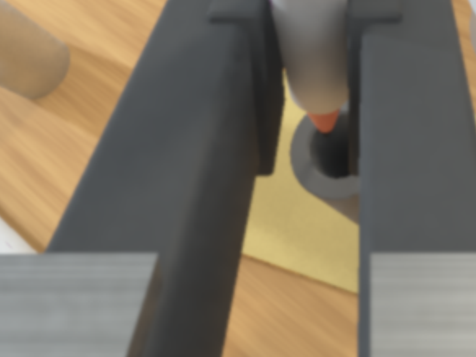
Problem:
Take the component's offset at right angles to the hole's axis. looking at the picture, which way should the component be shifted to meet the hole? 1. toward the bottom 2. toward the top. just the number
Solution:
1
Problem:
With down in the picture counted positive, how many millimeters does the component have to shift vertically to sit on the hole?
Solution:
1.8 mm
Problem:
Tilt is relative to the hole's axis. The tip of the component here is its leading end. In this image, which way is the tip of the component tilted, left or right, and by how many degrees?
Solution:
Left, 18 degrees
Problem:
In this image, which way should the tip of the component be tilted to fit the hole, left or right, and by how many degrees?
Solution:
Right, 18 degrees
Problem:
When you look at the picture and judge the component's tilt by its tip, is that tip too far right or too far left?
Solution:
The tip is too far left.
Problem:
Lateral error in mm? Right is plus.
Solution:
-2.2 mm
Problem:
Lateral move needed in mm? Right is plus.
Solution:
2.2 mm
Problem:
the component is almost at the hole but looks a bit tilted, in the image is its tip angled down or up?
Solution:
its tip is angled down.
